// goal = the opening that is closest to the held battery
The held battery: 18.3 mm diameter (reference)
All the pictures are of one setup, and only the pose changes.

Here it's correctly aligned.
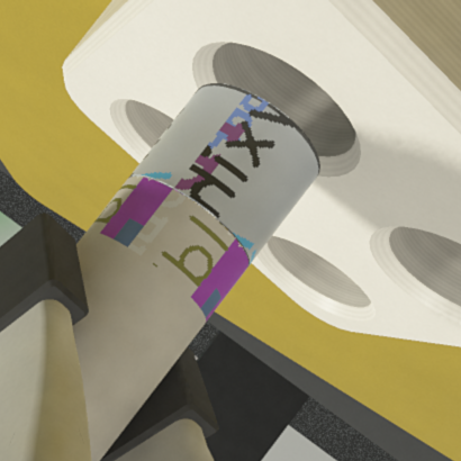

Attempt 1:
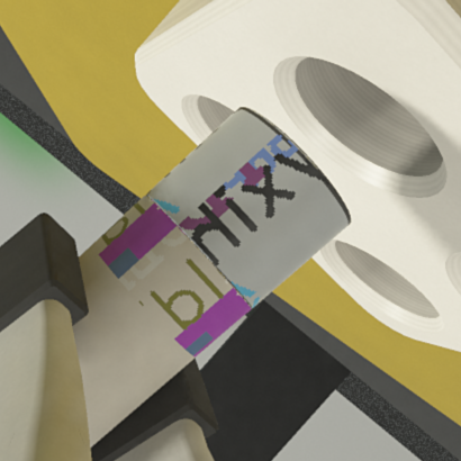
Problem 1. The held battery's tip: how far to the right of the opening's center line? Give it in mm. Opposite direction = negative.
-2.5

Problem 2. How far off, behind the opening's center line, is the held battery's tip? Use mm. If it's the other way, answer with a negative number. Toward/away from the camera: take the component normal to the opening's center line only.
-4.9

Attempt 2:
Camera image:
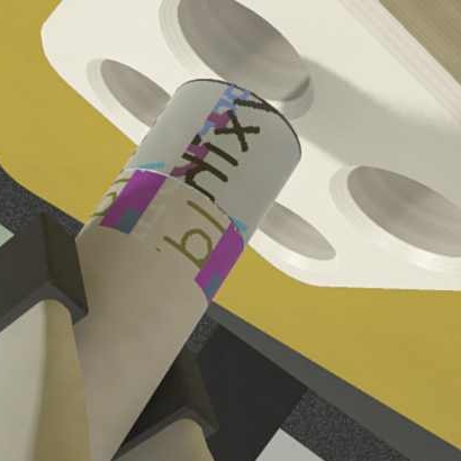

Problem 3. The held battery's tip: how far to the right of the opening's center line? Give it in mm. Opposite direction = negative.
5.8

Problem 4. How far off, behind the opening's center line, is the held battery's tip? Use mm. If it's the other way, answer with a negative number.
-2.5

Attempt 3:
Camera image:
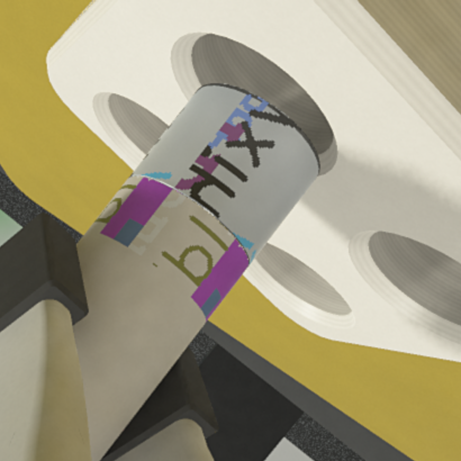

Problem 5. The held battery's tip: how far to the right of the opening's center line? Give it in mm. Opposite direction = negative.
2.5

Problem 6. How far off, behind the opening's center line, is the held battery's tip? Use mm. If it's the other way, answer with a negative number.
2.9

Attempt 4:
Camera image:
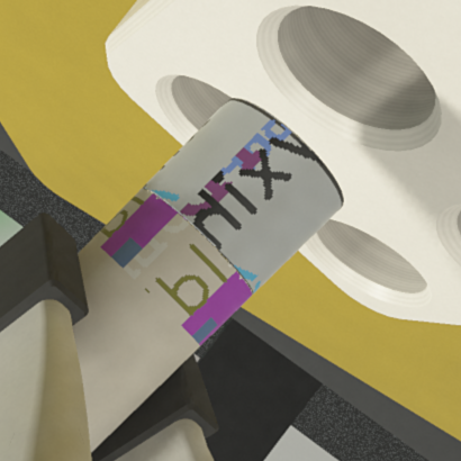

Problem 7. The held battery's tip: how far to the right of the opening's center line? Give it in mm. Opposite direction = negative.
-0.4

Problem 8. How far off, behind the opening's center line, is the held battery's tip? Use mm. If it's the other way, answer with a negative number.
-0.2

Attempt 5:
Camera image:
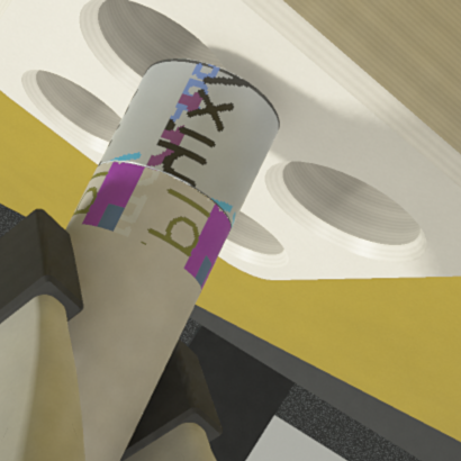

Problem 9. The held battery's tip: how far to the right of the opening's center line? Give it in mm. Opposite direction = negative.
8.7

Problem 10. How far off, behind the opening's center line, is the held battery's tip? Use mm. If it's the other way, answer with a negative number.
-5.1
